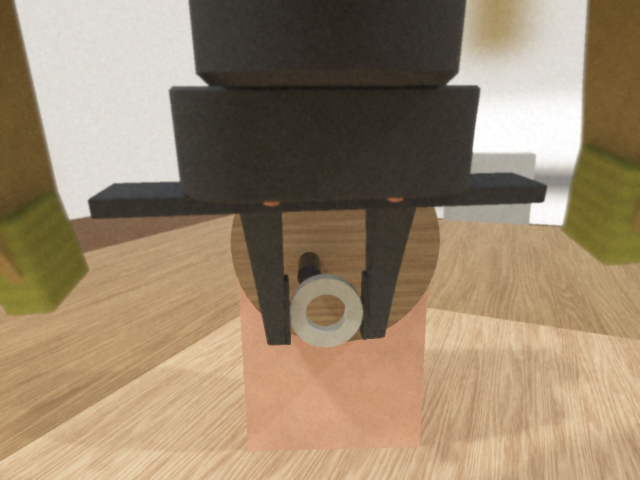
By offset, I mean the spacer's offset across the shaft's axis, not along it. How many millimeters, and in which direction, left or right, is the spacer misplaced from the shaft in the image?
5.8 mm, right
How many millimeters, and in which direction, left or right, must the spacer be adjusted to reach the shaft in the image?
5.8 mm, left
